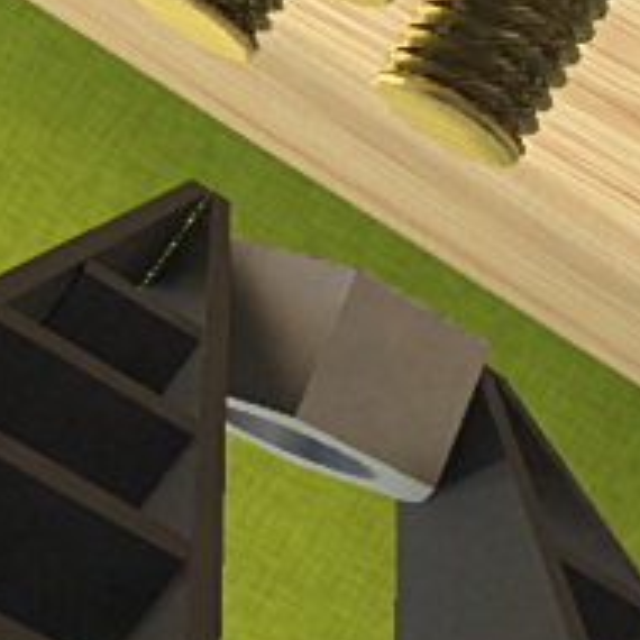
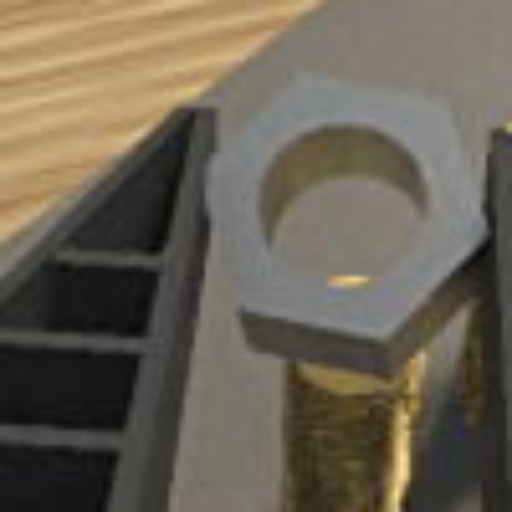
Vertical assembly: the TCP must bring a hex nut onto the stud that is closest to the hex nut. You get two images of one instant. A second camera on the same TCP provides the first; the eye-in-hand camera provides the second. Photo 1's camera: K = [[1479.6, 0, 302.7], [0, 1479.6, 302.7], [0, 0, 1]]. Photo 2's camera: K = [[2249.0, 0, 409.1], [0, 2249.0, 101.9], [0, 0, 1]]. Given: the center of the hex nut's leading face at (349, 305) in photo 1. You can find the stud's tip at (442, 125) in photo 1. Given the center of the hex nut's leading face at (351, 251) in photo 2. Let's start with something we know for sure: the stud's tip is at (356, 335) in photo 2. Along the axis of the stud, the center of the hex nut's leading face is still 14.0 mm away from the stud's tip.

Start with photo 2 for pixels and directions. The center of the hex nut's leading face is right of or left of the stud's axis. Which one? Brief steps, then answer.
Leading end at (351, 251), stud at (356, 335)
Gap along the axis ≈ 14.0 mm
Pushed straight on, it lands at (344, 332)
Its miss has a component of 11.4 px left
Scale that way ≈ 12.07 px/mm
Offset = 11.4 / 12.07 = 0.9 mm
Final answer: left

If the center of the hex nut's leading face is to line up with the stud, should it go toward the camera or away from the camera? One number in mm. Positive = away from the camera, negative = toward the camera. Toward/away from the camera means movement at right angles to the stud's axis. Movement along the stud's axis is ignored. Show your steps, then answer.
Photo 2: leading end at (351, 251), stud at (356, 335)
Photo 1: leading end at (349, 305), stud at (442, 125)
Let g be the gap along the axis, d the offset away from photo 2's camera, and s the offset to the right in photo 2
s ≈ -0.9 mm
In photo 2 it looks 6.4 mm out along the axis: 0.45 g + 0.89 d = 6.4
In photo 1 it looks 13.7 mm out along the axis: 0.97 g + 0.23 d - 0.07 s = 13.7
Solving: g = 14.0 mm, d = 0.1 mm
Final answer: -0.1

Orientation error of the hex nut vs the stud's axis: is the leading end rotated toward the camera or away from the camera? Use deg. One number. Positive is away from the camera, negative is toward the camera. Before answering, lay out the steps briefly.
If it were straight, the hex nut would be seen about 29° from end-on
It's seen about 21° from end-on
Its rear end leans 29 - 21 = 8° toward the camera, so its leading end points away from the camera
Final answer: 8

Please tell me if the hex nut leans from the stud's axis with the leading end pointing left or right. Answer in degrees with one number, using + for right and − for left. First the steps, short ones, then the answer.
Leading end at (351, 251)
10 mm back along its center line: (342, 203)
If it were straight, that would be at (356, 186)
The difference has a component of 12.7 px left
At about 13.56 px/mm, that's 12.7 / 13.56 = 0.9 mm
Its rear end leans asin(0.9 / 10) = 5° that way, so its leading end points right
Final answer: 5
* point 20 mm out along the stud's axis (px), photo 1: (294, 373)
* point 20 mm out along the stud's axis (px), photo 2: (366, 215)
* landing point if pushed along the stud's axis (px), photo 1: (452, 132)

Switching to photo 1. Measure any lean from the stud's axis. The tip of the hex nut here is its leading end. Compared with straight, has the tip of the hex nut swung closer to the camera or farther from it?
farther

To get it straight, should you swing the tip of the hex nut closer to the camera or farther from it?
closer

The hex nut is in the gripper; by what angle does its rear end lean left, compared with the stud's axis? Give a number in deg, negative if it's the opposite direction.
-8
